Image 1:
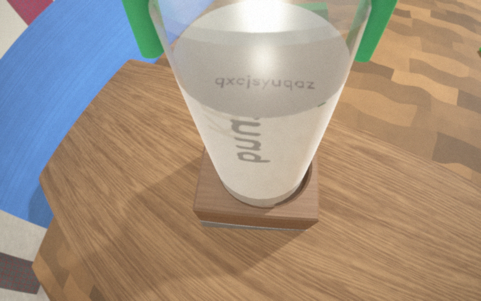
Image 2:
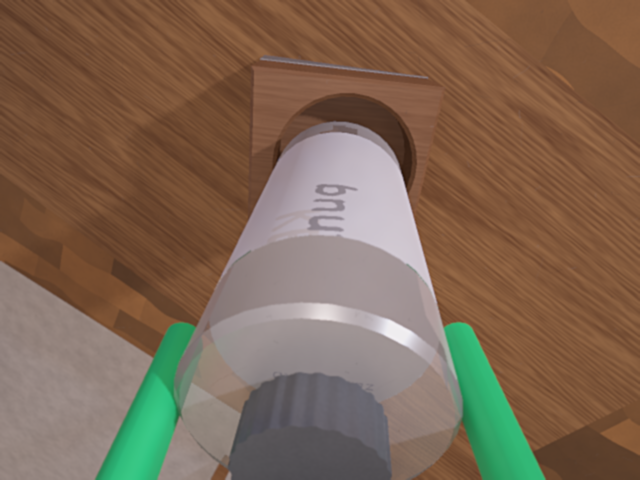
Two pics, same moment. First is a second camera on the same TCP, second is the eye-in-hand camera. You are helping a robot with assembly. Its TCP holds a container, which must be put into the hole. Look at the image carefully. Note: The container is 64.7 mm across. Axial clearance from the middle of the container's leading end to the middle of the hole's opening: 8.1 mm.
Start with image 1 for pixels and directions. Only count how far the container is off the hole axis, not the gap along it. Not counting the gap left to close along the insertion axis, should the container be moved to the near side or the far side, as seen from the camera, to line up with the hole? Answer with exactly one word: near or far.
far

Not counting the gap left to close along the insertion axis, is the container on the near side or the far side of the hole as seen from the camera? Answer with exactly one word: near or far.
near

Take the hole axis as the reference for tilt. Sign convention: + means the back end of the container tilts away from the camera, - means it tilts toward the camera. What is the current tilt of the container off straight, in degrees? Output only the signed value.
-3.1

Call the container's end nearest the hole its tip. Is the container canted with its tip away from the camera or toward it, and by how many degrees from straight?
Tip away from the camera, 3.1°

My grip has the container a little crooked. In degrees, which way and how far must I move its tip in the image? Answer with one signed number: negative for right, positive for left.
3.7°

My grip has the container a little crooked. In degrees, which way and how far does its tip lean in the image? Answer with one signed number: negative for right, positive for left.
-3.7°
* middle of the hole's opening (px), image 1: (265, 161)
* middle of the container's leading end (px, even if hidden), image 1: (261, 163)
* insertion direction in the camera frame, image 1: [0.00, 0.47, 0.88]
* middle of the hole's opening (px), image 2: (344, 168)
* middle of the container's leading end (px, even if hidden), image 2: (337, 183)
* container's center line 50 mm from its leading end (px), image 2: (333, 230)
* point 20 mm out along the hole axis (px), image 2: (346, 181)
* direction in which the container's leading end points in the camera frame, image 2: [0.08, -0.50, 0.86]
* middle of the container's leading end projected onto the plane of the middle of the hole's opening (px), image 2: (336, 178)
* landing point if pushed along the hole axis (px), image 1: (260, 168)
